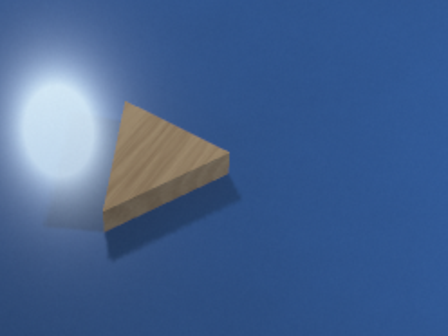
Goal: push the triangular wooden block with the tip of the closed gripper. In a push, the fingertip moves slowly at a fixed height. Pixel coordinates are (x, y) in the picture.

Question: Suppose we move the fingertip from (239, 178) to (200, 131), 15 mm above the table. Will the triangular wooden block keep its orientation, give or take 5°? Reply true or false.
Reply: false
